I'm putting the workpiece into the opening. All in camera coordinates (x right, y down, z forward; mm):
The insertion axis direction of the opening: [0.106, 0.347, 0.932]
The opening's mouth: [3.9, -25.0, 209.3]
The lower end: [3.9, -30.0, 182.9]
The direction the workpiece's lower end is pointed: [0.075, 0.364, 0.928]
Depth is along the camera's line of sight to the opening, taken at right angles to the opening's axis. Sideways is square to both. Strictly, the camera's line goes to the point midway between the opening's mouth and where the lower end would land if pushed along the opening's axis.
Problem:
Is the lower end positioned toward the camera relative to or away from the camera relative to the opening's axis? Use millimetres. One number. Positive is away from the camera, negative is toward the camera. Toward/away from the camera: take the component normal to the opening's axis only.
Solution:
-5

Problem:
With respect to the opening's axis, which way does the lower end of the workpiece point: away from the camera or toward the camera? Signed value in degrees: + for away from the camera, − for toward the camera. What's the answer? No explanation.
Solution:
-1

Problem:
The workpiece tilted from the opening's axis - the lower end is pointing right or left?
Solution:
Left

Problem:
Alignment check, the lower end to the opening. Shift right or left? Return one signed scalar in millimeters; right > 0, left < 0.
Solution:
-2
